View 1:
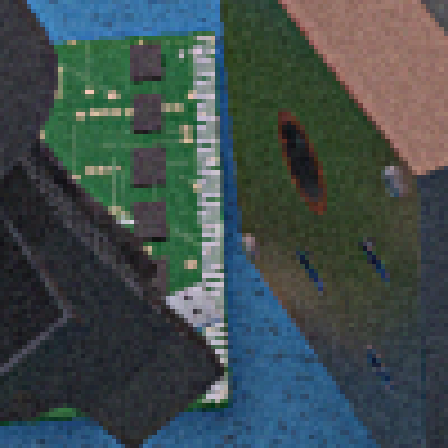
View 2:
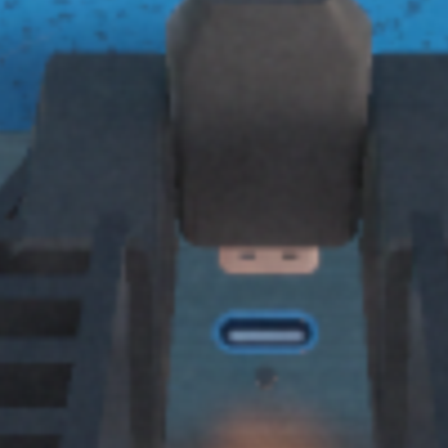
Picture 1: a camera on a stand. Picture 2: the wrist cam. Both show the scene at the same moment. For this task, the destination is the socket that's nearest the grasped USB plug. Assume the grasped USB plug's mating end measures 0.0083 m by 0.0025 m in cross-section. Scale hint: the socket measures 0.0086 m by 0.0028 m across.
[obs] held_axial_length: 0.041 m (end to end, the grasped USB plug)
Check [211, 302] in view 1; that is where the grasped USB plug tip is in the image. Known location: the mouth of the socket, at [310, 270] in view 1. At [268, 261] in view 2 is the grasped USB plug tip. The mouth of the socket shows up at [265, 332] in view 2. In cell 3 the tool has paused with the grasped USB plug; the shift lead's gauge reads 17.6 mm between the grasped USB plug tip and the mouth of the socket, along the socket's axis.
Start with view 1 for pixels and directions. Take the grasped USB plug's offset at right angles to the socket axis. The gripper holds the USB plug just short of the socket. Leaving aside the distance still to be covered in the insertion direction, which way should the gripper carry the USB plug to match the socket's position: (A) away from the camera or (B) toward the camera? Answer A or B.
A
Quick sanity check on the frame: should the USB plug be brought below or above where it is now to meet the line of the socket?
Below
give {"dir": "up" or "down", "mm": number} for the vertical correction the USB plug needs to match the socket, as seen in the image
{"dir": "down", "mm": 1}
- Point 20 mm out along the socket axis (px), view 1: [198, 315]
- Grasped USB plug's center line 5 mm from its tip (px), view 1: [182, 313]
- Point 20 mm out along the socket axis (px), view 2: [267, 229]
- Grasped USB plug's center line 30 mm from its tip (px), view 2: [268, 72]
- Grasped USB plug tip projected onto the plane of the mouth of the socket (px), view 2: [267, 350]
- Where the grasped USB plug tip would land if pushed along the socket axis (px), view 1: [309, 262]
